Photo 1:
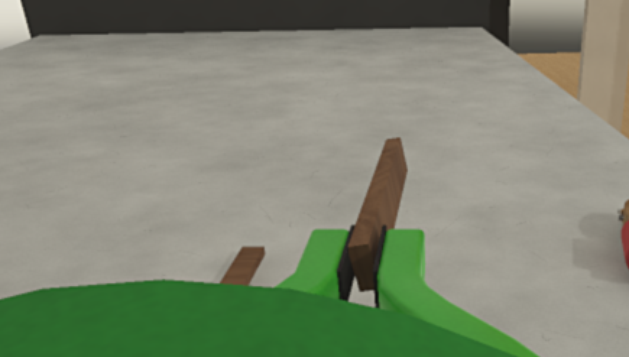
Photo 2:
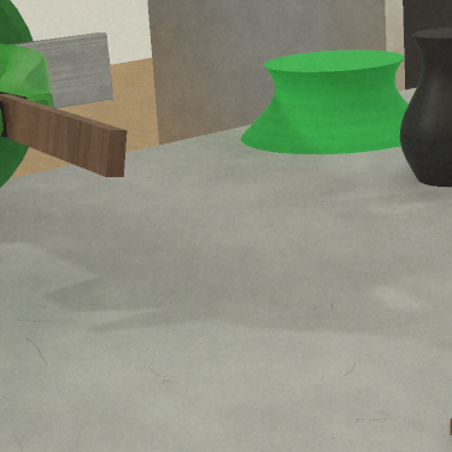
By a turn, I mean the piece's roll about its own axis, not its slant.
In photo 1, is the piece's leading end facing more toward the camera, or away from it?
away
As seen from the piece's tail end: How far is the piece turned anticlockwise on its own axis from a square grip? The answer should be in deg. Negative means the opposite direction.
+10
